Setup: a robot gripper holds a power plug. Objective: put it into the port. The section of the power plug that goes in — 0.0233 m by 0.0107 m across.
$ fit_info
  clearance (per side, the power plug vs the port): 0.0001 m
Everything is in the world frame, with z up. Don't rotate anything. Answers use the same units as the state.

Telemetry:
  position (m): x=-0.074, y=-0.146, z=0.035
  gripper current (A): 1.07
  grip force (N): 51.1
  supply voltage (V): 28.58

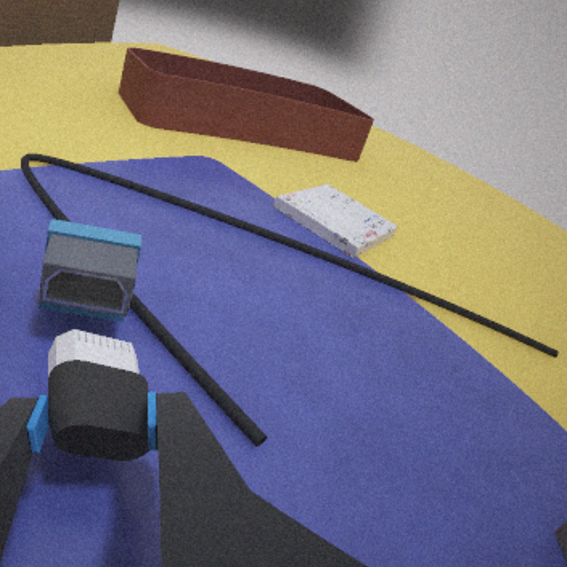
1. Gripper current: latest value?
1.07 A
